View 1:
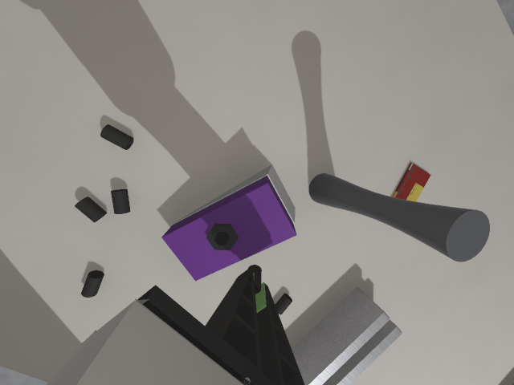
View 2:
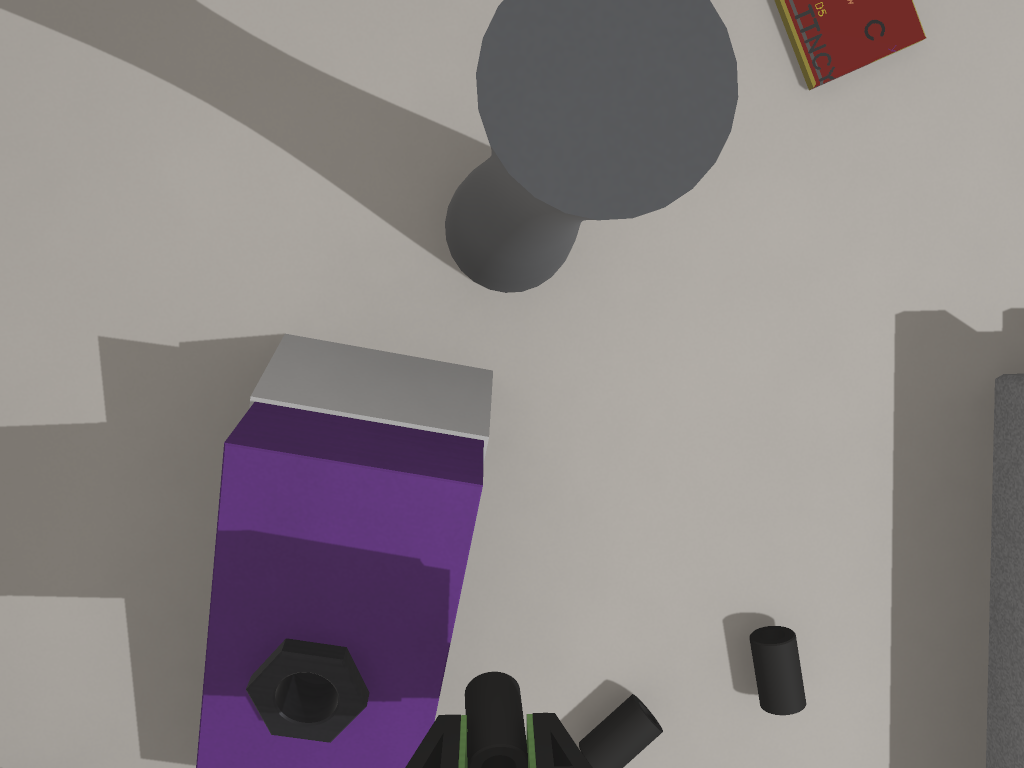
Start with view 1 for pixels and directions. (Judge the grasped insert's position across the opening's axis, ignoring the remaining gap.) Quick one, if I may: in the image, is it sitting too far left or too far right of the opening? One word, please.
right
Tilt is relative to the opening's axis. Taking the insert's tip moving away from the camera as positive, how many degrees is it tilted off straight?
-5°
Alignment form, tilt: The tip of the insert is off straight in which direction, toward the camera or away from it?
The tip is off straight by 5° toward the camera.
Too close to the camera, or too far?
Too far.
